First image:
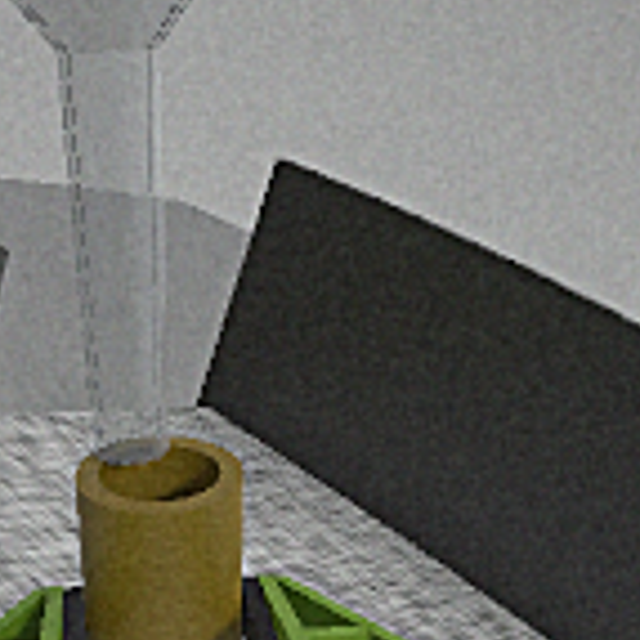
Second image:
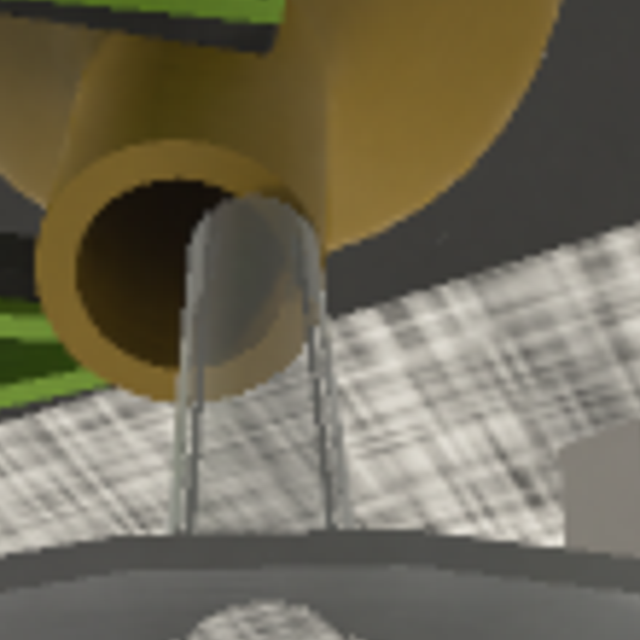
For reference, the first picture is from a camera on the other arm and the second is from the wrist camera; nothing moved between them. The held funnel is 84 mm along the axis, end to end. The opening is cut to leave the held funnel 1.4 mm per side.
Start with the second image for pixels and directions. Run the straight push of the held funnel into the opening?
No. Swing the held funnel's tail end 2.5 degrees to the left, pivoting on its leading end. Shift the held funnel 4 mm to the left and 2 mm away from the viewer. Then slide it straight in.
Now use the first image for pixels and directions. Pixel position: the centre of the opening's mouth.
(159, 472)
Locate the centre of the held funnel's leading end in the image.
(130, 449)
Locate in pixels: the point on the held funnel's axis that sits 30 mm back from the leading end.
(112, 135)
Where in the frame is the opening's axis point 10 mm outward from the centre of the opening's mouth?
(156, 372)
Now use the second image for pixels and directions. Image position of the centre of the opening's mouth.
(181, 276)
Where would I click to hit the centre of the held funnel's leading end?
(254, 255)
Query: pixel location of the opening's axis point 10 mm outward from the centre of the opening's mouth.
(168, 366)
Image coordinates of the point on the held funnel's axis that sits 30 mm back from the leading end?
(261, 568)
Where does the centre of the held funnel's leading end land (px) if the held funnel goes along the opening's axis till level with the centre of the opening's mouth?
(254, 249)
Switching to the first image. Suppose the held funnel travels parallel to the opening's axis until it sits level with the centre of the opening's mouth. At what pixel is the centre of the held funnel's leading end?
(131, 456)
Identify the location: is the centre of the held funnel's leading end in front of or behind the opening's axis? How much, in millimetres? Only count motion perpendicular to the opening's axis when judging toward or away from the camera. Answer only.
Behind, 3 mm
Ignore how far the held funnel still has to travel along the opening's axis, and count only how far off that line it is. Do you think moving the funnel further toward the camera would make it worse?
No
